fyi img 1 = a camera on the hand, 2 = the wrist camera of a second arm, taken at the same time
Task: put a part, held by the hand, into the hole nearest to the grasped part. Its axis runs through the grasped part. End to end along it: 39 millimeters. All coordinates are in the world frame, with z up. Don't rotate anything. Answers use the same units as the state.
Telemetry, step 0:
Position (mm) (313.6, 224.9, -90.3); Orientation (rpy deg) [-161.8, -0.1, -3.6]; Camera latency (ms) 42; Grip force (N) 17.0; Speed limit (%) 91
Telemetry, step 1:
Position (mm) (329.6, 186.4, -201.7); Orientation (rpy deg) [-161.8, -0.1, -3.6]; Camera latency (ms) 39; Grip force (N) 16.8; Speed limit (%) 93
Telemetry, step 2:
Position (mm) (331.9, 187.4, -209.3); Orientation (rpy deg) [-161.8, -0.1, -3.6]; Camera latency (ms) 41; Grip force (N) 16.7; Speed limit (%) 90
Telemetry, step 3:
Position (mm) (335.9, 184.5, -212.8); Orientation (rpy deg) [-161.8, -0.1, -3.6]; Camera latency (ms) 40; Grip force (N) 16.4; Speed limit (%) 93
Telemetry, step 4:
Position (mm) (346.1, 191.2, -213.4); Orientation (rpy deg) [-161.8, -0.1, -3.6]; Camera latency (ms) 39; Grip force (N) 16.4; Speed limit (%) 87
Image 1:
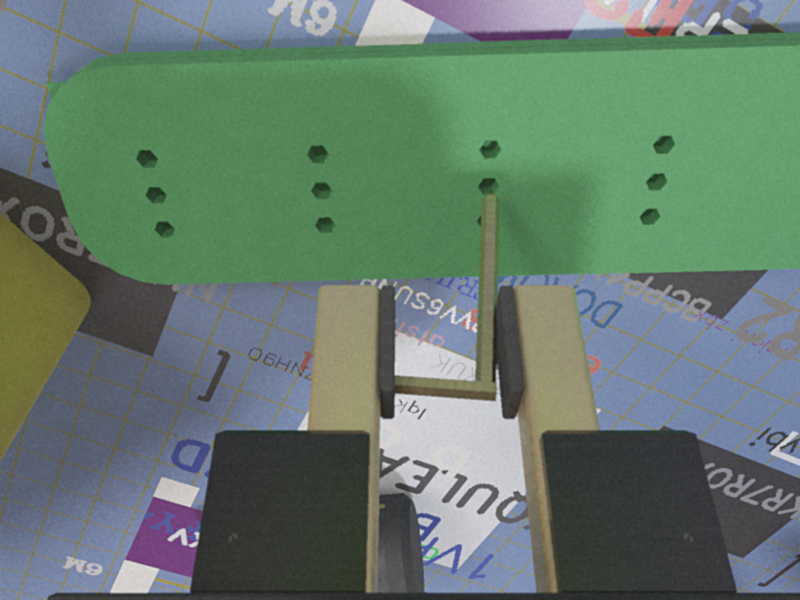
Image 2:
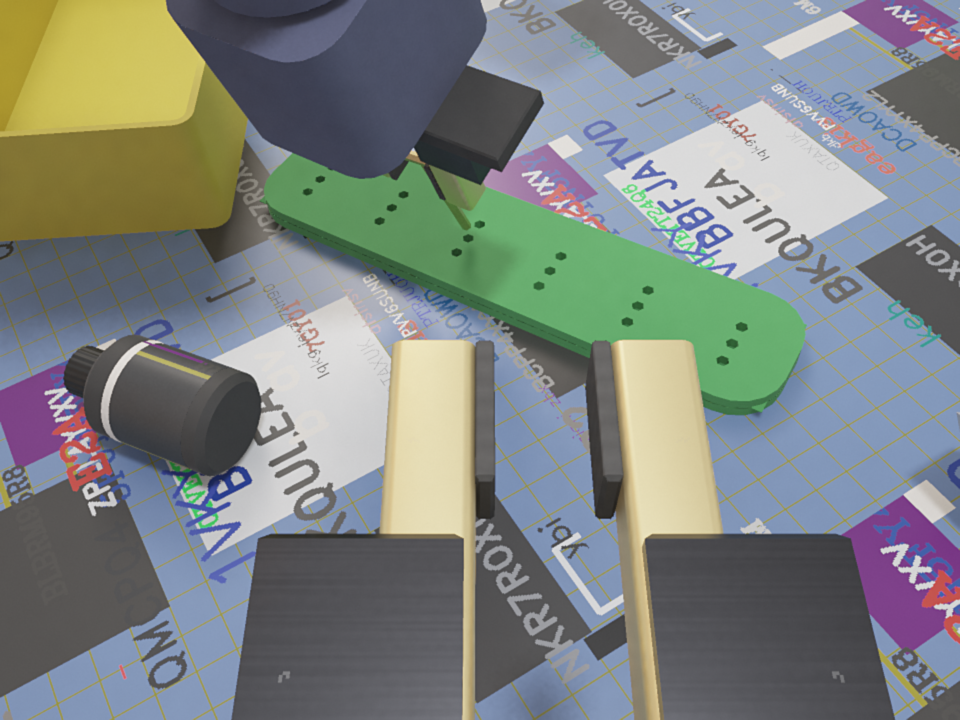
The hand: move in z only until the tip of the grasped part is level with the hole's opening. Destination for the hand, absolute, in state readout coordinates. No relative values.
(346.1, 191.2, -218.4)
